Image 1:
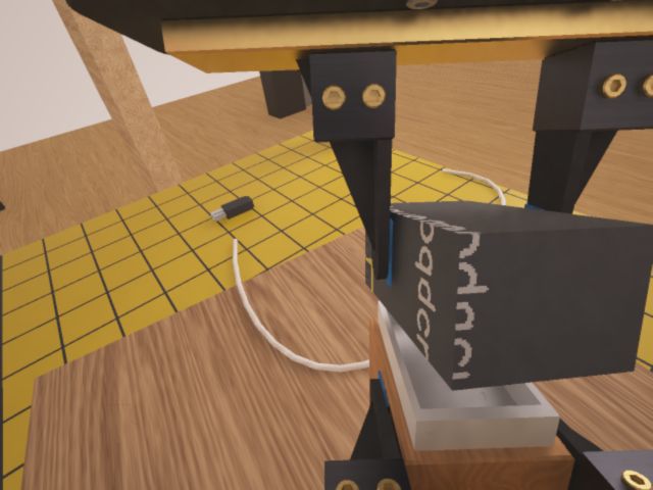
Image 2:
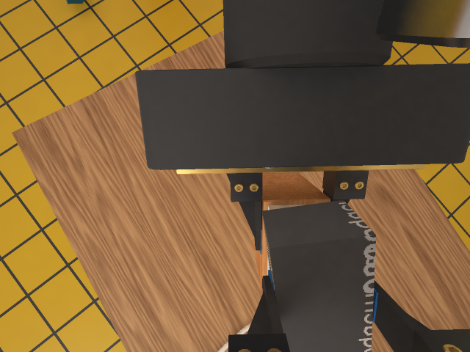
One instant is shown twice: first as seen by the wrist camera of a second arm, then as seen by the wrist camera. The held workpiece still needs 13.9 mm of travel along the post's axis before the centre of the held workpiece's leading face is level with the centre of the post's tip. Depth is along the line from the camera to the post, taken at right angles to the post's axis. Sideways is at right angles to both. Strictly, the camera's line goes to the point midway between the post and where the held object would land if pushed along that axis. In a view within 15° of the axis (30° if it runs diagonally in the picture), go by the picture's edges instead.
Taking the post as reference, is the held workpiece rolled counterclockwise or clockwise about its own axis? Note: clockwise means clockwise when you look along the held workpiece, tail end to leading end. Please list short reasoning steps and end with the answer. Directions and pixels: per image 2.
Across its leading end, its midline runs from (269, 265) to (343, 256)
Matched to the post, that would run from (269, 261) to (343, 260)
So it's rolled about 8° counterclockwise
Answer: Counterclockwise
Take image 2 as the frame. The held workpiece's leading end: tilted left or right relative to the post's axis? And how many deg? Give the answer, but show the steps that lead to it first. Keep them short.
Leading end at (306, 261)
20 mm back along its center line: (318, 293)
If it were straight, that would be at (320, 288)
The difference has a component of 3.3 px left
At about 2.48 px/mm, that's 3.3 / 2.48 = 1.3 mm
Its tail end leans asin(1.3 / 20) = 4° that way, so its leading end points right
Answer: 4° right
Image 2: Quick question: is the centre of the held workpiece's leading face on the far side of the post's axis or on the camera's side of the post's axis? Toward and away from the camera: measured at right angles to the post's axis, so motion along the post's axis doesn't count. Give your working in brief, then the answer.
Image 2: leading end at (306, 261), post at (298, 259)
Image 1: leading end at (459, 315), post at (445, 343)
Let g be the gap along the axis, d the offset away from image 2's camera, and s the offset to the right in image 2
s ≈ 3.0 mm
In image 2 it looks 2.0 mm out along the axis: 0.56 g + 0.83 d - 0.02 s = 2.0
In image 1 it looks 7.8 mm out along the axis: 0.84 g + 0.38 d - 0.39 s = 7.8
Solving: g = 13.8 mm, d = -6.8 mm
Answer: Camera's side
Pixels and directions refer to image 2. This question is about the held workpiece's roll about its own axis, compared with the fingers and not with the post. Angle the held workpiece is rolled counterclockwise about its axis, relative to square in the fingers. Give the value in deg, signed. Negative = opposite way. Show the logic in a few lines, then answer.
Across its leading end, its midline runs from (269, 265) to (343, 256)
Square in the fingers, that would run from (269, 261) to (343, 260)
So it's rolled about 8° counterclockwise
Answer: 8
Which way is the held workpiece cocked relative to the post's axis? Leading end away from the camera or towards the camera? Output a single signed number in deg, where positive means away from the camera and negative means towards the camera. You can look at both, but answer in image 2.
-6
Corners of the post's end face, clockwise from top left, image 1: (378, 300), (461, 297), (560, 416), (416, 421)
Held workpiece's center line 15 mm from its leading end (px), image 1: (462, 259)
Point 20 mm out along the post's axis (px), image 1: (450, 281)
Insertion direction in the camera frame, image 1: [0.04, 0.95, 0.31]
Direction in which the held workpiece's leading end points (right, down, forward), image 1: [0.02, 0.98, 0.20]
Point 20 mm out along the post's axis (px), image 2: (309, 283)
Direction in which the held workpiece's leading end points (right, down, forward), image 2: [0.01, -0.34, 0.94]
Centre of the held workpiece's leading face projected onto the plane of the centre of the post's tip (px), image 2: (298, 246)
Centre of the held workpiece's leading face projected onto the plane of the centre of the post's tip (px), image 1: (455, 359)
